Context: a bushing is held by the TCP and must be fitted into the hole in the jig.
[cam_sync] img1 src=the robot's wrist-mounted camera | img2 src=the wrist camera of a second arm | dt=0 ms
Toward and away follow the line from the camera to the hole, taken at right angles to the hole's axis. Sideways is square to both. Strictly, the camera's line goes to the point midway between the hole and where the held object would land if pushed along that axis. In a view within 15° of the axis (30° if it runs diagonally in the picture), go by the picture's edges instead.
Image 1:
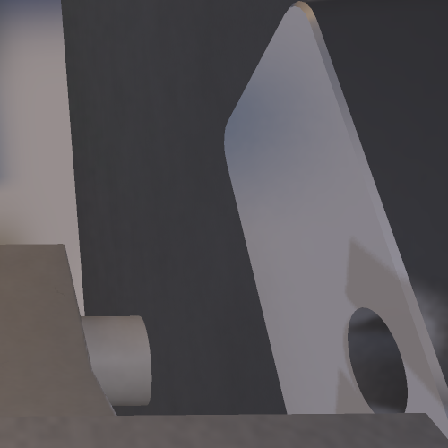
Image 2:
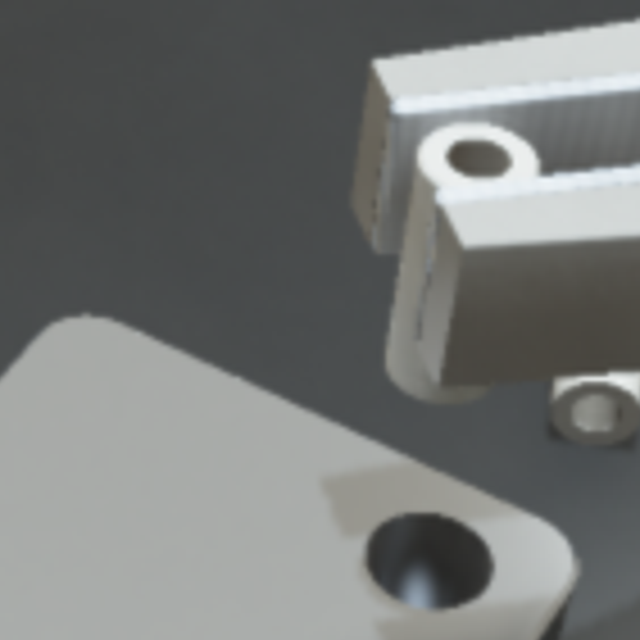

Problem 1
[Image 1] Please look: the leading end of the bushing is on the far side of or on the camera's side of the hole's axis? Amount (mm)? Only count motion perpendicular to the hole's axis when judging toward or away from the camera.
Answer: 3 mm to the far side
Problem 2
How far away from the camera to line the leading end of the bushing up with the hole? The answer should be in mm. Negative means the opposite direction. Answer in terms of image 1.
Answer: -3
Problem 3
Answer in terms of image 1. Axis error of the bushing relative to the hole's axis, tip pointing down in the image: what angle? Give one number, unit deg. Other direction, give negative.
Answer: +3
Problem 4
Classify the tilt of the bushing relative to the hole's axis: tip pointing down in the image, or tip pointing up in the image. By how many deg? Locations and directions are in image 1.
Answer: 3° down
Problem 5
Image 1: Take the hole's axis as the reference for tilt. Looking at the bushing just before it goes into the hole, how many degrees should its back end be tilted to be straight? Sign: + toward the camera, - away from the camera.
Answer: -2°
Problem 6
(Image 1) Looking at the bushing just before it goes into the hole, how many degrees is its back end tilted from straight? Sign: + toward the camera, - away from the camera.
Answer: +2°
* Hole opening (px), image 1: (375, 363)
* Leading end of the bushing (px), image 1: (142, 359)
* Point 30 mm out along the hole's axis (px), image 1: (142, 378)
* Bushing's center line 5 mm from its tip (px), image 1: (105, 360)
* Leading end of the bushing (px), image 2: (441, 365)
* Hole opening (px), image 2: (429, 560)
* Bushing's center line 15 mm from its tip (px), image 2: (463, 246)
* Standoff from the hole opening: 29 mm
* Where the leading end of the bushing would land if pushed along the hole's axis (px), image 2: (397, 563)
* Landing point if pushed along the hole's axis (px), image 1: (361, 345)
